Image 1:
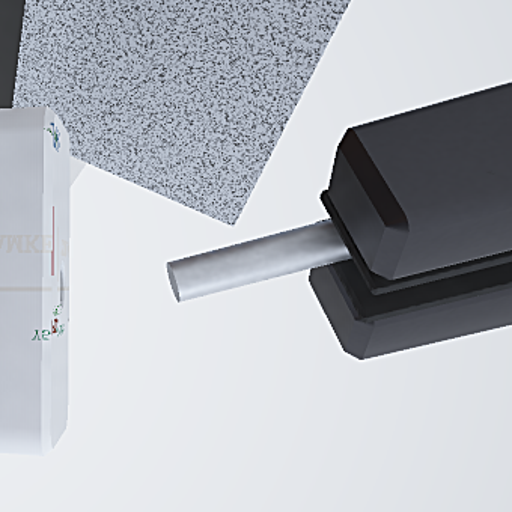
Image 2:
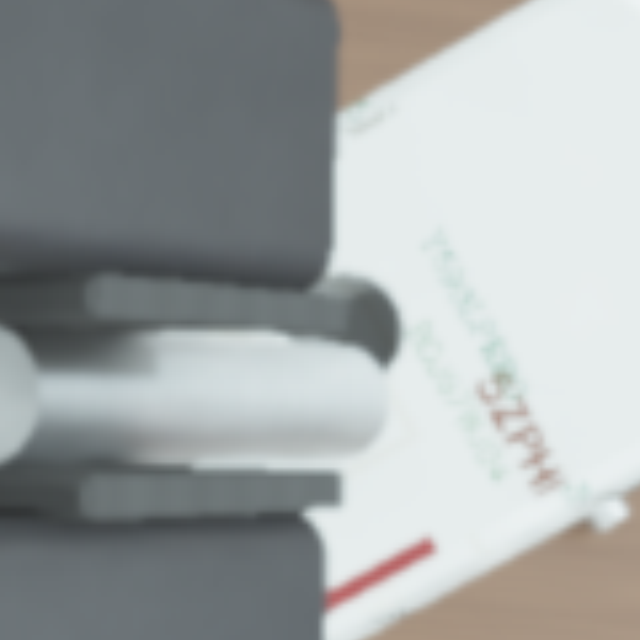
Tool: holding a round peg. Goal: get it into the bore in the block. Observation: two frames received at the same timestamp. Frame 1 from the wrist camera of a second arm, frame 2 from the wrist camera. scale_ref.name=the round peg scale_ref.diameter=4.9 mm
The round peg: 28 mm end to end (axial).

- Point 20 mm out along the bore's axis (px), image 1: [234, 285]

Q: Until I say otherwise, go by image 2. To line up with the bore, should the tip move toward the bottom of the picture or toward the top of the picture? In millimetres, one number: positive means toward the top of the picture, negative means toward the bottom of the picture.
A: 3.7

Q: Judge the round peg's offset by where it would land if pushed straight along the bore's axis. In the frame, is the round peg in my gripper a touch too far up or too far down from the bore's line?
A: down

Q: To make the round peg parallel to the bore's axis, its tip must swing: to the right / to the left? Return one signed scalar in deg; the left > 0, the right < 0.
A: 18

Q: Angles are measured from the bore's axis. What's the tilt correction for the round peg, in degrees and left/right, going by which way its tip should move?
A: 18° left

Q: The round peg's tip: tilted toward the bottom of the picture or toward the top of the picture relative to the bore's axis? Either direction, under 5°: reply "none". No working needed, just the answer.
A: none
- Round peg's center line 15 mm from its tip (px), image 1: [306, 247]
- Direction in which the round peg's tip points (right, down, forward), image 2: [0.50, 0.01, 0.87]
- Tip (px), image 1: [173, 282]
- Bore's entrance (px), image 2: [342, 332]
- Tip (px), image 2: [337, 402]
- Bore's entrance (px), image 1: [62, 284]
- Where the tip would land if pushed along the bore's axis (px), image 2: [378, 411]
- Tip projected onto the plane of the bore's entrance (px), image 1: [59, 281]
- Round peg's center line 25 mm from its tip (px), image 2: [25, 395]

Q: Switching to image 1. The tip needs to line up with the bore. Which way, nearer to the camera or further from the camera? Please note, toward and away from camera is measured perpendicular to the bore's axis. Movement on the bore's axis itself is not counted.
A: Further

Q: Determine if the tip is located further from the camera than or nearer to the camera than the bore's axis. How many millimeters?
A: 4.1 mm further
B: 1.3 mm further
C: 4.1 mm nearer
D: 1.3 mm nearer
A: C
